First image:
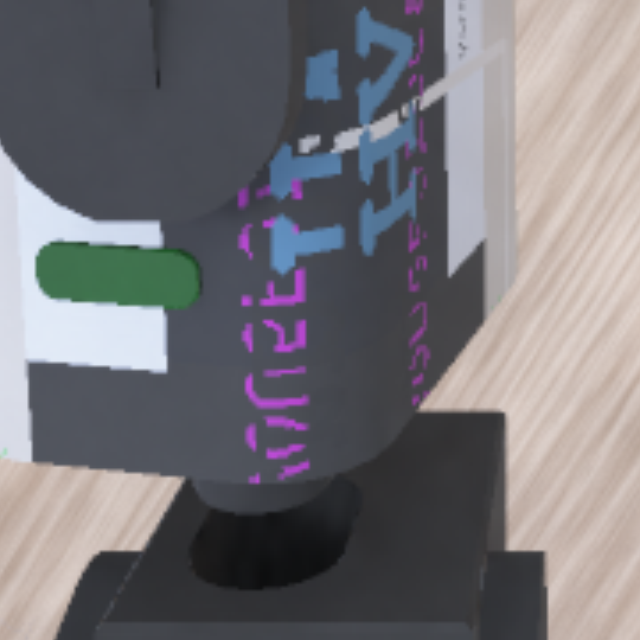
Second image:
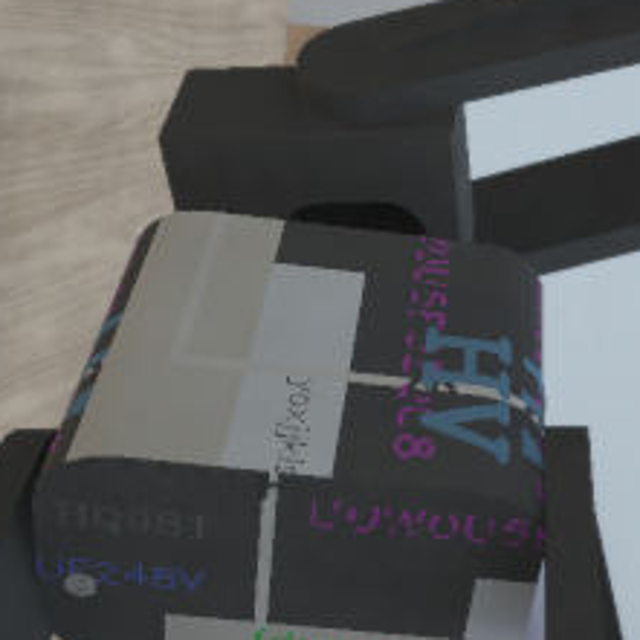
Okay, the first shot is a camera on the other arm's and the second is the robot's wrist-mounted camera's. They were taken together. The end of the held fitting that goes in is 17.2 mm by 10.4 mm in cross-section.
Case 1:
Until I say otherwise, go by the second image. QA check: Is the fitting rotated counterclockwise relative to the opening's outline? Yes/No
No

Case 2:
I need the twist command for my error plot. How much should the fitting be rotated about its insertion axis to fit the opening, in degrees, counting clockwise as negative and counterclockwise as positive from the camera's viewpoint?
11°

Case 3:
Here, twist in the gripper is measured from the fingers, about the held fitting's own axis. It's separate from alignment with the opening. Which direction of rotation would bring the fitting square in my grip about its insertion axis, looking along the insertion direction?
Counterclockwise
